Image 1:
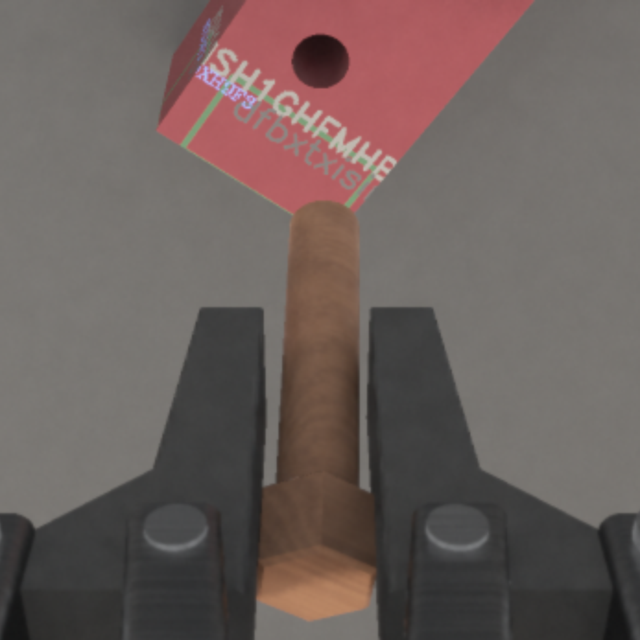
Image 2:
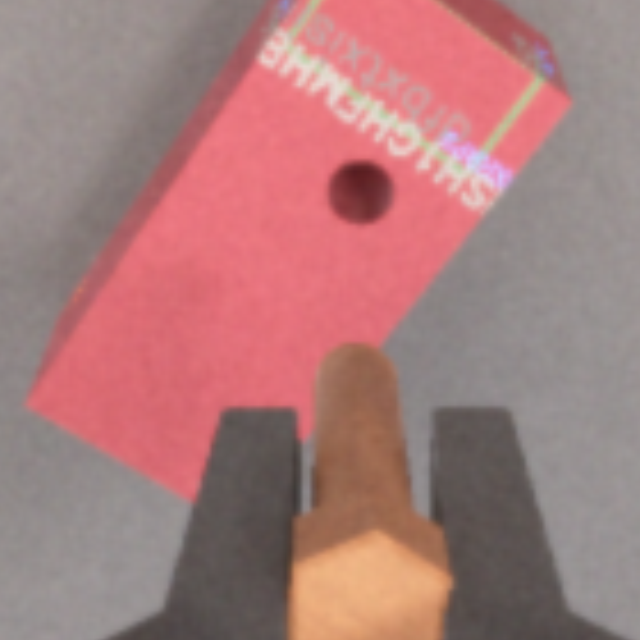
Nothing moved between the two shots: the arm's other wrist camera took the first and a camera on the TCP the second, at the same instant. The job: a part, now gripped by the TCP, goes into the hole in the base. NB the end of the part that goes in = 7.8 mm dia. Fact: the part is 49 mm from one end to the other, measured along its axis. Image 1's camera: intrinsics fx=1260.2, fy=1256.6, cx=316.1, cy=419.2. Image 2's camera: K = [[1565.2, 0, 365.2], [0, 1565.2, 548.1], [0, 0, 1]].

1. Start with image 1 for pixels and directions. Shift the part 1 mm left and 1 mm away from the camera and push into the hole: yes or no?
No. Swing the part's tail end 9° toward the camera, pivoting on its leading end. Then make that move, and push it straight in.
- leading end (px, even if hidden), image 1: (324, 223)
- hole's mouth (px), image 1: (320, 61)
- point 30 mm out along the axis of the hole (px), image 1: (319, 165)
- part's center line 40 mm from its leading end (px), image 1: (316, 508)
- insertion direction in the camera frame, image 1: [0.01, -0.64, 0.77]
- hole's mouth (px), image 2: (360, 192)
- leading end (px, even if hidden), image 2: (355, 380)
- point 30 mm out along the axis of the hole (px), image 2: (361, 298)
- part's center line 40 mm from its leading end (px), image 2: (365, 560)
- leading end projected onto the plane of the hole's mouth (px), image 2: (355, 202)
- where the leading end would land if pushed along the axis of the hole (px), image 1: (325, 53)
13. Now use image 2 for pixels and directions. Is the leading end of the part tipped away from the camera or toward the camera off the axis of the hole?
away
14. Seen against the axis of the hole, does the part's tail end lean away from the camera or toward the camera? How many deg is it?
toward, 9°
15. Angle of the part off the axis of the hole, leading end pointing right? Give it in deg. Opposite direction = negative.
-1
